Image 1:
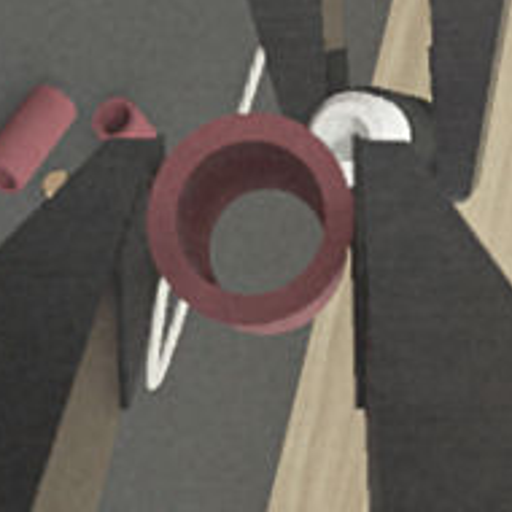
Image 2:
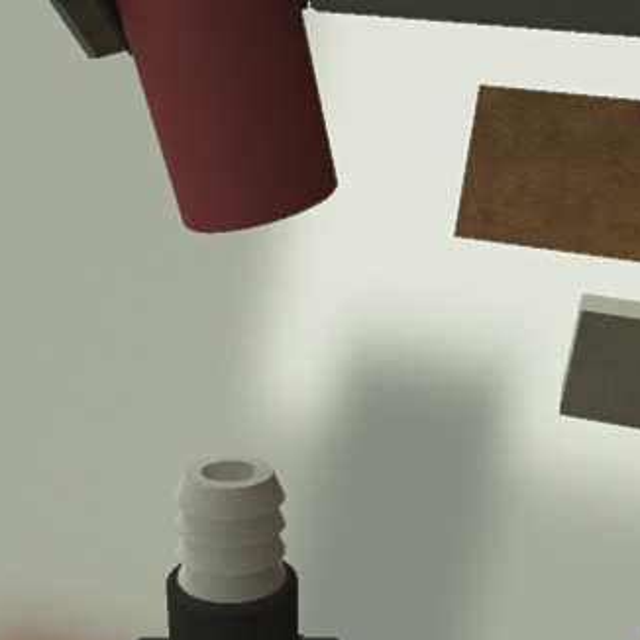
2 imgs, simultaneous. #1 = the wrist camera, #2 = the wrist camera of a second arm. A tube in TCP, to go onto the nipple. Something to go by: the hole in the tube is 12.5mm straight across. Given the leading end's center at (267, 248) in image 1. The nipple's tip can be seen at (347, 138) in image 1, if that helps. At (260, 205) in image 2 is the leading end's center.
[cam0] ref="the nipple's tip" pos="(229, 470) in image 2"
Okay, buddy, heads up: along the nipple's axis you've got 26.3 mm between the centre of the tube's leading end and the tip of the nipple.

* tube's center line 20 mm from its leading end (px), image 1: (258, 230)
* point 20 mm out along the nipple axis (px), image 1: (310, 136)
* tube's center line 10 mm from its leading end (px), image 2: (236, 109)
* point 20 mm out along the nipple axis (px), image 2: (223, 284)
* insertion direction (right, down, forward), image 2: [0.00, 0.93, 0.38]
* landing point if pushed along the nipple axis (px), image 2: (263, 433)
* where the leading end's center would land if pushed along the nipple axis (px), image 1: (324, 233)
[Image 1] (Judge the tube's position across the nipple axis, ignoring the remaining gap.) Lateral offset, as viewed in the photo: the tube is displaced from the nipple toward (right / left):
Left
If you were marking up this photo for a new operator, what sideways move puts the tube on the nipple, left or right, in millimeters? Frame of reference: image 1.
Right, 3.1 mm
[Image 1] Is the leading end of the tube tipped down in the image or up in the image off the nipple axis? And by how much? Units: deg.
down, 9 degrees
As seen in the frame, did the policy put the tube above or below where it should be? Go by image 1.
Below
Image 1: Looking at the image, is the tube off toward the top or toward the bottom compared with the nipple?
It's off toward the bottom of the image.
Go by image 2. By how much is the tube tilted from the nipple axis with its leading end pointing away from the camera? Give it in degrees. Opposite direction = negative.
8
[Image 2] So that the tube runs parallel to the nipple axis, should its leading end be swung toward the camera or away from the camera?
toward
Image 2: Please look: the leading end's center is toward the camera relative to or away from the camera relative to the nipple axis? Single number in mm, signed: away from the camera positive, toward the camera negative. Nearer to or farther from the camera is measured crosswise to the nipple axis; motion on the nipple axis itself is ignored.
11.7
